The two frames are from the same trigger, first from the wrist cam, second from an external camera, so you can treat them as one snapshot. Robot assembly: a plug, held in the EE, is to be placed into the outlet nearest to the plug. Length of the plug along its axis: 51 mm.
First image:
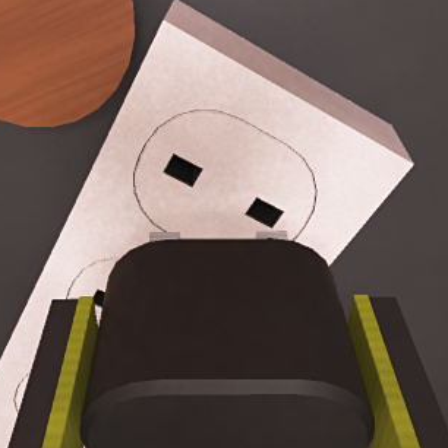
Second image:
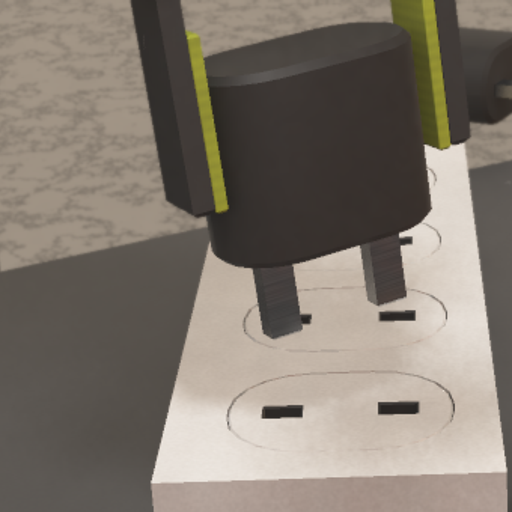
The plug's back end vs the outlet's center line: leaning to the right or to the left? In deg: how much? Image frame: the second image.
5.0 degrees left
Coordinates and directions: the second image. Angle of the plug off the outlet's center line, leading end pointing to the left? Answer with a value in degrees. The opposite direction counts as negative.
-5.0
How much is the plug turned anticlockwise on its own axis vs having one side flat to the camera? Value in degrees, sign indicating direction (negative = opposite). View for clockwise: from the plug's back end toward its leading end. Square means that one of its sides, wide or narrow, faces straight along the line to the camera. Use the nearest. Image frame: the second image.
24.4
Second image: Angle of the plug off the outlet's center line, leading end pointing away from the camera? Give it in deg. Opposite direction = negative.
-2.0
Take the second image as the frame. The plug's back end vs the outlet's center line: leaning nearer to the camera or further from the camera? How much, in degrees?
2.0 degrees further
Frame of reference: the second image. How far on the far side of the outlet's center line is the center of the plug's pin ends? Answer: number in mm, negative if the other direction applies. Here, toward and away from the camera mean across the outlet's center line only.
1.7
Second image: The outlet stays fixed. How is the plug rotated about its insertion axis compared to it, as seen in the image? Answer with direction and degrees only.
counterclockwise 28.9 degrees
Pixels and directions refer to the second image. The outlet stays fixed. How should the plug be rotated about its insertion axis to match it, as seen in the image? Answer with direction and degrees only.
clockwise 28.9 degrees
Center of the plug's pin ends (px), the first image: [217, 237]
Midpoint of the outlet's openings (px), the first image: [224, 192]
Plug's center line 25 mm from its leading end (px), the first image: [221, 319]
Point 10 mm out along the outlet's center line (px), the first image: [223, 212]
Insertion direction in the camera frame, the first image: [0.07, -0.56, 0.83]
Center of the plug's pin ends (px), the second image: [336, 317]
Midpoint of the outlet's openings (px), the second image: [340, 409]
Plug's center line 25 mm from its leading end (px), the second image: [317, 189]
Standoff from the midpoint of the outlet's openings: 18.3 mm
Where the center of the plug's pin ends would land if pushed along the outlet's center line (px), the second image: [340, 406]
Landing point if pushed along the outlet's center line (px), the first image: [220, 197]
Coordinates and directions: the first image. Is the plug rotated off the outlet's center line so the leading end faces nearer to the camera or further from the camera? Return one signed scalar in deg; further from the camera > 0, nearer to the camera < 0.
-3.9
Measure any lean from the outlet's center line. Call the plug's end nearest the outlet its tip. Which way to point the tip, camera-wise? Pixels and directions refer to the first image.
Away from the camera.
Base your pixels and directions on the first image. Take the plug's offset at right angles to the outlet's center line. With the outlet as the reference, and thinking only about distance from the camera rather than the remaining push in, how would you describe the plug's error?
Further from the camera than the target
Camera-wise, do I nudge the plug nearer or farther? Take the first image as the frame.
nearer
